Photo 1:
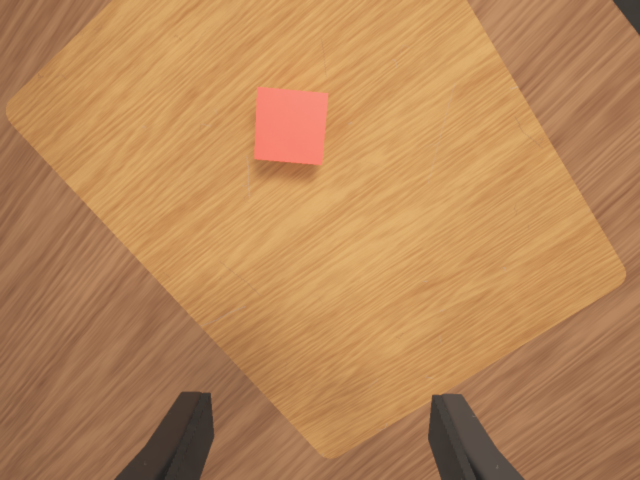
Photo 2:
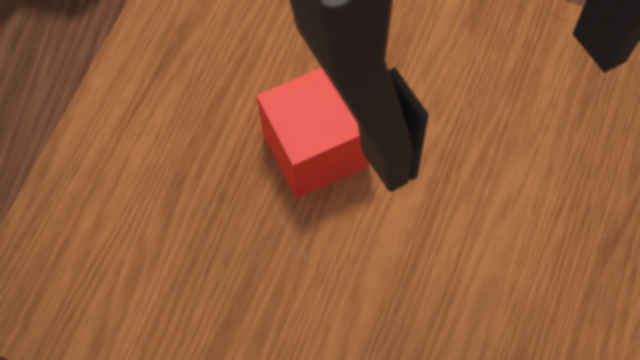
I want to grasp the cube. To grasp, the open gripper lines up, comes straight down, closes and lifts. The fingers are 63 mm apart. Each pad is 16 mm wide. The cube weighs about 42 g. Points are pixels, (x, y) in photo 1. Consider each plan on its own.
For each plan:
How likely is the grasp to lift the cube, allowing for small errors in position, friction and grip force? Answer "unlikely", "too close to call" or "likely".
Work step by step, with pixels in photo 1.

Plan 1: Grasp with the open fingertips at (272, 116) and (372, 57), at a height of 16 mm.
Way in: a finger hits the cube at (272, 131).
Answer: unlikely

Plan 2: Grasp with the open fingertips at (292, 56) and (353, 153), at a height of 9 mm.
Way in: clear.
The fingers overlap it by 27 mm from their tips.
They meet a corner or a slope.
That's too steep for friction to hold.
Answer: unlikely

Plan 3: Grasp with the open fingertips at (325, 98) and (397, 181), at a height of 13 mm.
Way in: a finger hits the cube at (327, 93).
Answer: unlikely
